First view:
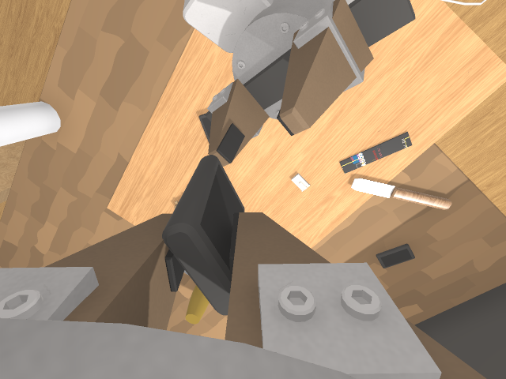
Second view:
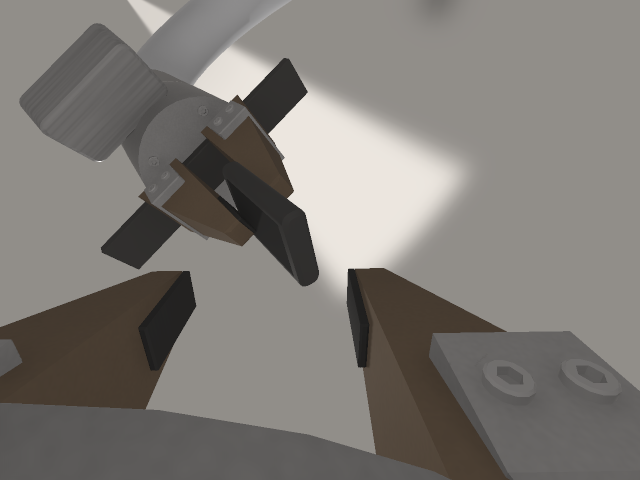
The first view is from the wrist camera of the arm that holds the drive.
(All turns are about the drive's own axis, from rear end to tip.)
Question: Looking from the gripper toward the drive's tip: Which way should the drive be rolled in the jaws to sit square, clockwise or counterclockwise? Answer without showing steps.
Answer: Clockwise
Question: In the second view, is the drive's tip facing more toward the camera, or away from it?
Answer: Toward
